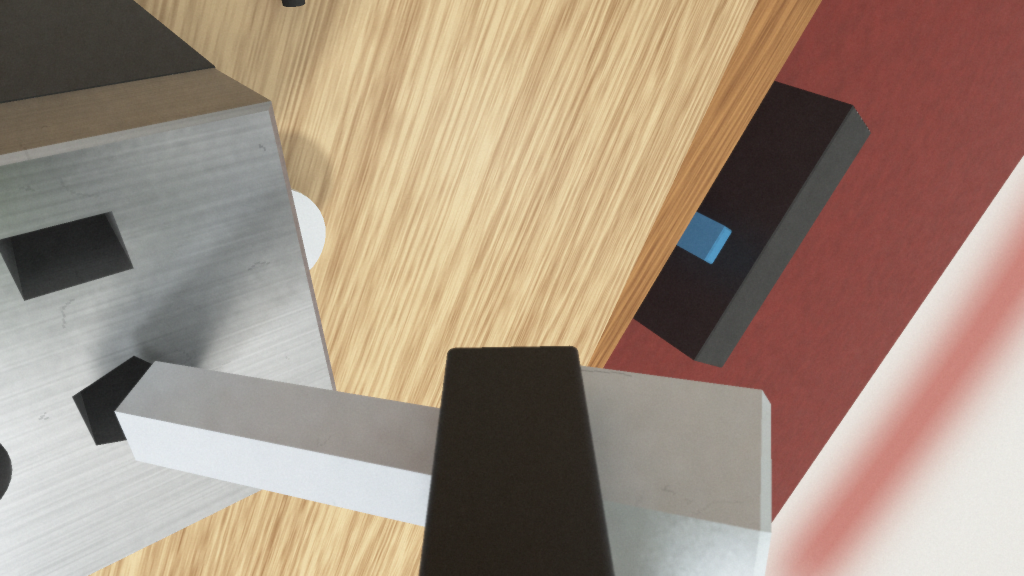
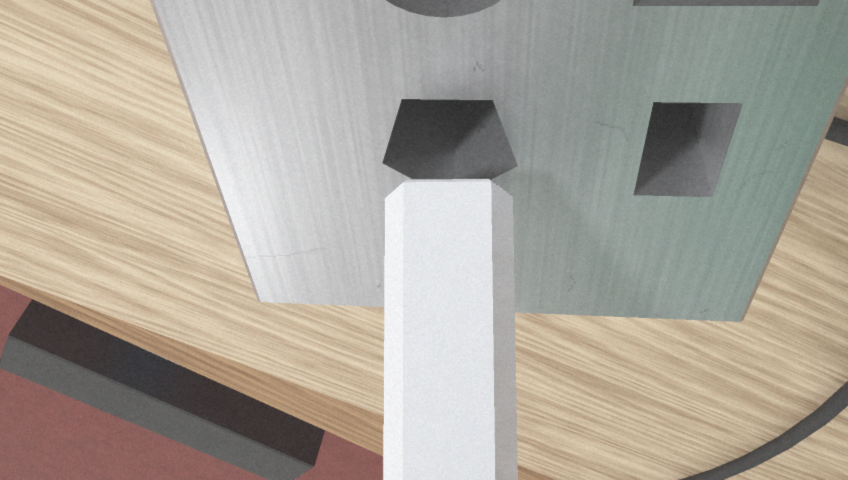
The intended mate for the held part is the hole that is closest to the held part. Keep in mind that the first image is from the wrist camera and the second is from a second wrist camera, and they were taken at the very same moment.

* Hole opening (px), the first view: (132, 402)
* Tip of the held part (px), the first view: (156, 409)
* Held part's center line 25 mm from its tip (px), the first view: (308, 439)
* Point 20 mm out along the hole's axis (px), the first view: (166, 488)
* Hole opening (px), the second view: (448, 147)
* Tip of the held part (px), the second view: (448, 190)
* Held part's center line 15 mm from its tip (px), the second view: (449, 337)
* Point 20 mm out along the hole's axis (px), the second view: (432, 299)
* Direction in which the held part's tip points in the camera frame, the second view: [0.00, -0.99, 0.13]
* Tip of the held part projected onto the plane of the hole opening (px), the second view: (450, 164)
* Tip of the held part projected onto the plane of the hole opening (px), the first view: (150, 395)
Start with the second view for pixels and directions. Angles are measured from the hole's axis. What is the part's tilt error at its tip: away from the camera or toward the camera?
The tip is off by 34.3° toward the camera.
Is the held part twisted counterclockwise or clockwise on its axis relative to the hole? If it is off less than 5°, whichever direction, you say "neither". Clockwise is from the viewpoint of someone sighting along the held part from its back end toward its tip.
neither
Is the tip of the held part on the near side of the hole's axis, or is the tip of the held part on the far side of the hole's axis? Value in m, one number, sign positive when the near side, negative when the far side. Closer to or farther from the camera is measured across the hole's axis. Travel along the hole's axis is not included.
-0.002
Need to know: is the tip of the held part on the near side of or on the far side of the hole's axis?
Far side
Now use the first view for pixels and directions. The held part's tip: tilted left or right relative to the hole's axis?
Left
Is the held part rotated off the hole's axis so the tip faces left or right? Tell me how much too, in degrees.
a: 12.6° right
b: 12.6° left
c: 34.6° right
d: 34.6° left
d
